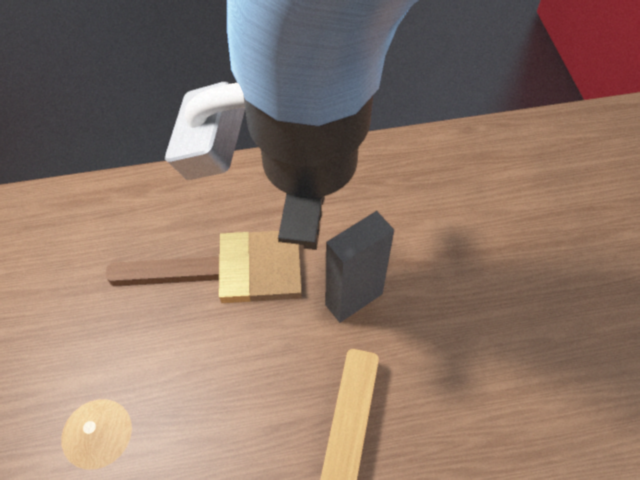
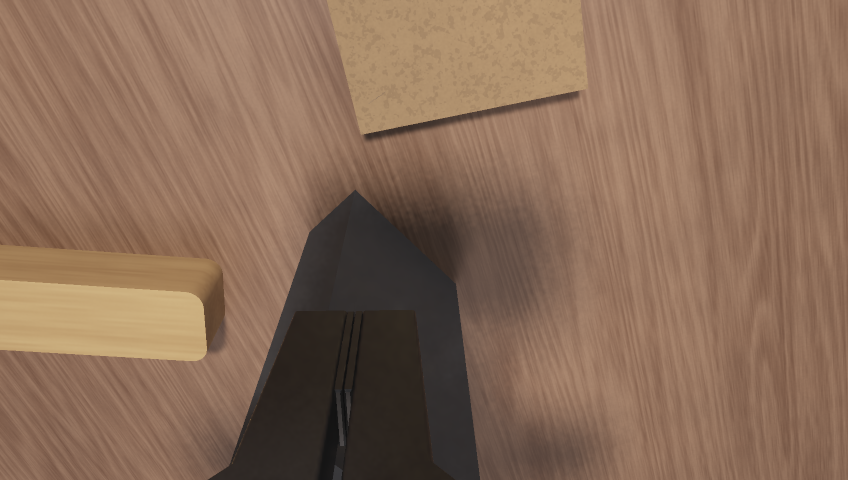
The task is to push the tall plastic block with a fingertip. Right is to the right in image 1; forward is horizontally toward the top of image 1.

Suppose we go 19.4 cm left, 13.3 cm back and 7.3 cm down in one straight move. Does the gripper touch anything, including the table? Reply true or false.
false
